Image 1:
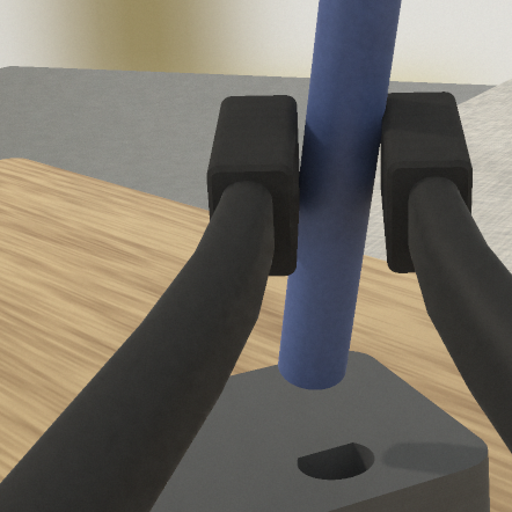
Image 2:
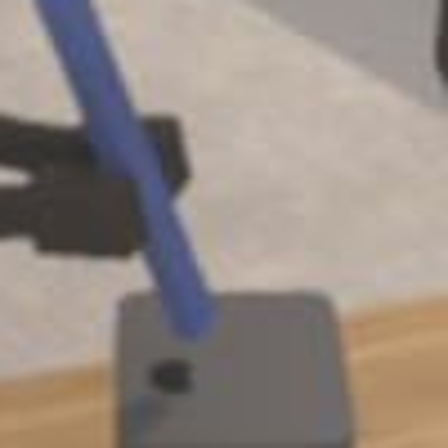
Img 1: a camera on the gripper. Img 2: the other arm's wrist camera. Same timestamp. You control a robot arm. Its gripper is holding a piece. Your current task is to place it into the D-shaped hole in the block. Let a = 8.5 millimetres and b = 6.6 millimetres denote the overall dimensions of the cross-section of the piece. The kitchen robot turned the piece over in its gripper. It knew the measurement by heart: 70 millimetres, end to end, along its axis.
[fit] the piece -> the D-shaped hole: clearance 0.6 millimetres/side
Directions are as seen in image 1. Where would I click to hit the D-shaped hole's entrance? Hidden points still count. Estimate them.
(335, 460)
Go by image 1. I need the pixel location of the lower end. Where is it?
(312, 366)
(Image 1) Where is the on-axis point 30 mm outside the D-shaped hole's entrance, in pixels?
(322, 225)
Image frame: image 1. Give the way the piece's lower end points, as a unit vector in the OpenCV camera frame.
[-0.12, 0.87, 0.47]
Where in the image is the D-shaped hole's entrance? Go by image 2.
(174, 376)
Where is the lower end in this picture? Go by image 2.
(197, 323)
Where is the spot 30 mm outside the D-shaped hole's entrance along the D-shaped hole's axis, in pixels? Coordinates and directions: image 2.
(179, 237)
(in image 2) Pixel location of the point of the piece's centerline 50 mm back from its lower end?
(99, 88)
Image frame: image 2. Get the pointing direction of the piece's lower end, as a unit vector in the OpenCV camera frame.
[0.34, 0.85, 0.41]
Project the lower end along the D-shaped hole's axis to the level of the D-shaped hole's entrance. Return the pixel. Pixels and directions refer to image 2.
(194, 373)
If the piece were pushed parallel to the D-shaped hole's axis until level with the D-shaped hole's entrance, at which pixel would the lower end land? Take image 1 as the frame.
(317, 449)
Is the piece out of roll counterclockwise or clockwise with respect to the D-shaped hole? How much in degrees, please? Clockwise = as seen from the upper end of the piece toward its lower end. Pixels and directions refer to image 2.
clockwise, 33°
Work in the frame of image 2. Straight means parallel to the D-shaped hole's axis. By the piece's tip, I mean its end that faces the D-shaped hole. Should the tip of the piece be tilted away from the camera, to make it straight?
No
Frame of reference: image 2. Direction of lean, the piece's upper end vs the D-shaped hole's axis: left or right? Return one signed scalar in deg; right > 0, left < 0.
-20
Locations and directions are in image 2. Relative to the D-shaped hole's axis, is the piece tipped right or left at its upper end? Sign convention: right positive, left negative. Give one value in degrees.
-20
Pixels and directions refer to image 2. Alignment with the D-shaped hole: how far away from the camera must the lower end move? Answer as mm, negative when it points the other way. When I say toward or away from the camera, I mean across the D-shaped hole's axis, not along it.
-1.1
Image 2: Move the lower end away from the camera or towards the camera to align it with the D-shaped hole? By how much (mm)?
towards, 1.1 mm
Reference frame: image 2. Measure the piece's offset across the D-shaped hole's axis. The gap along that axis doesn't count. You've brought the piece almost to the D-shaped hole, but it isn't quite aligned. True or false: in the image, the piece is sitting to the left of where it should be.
False
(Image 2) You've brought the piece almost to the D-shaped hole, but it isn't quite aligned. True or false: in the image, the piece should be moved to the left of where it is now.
True
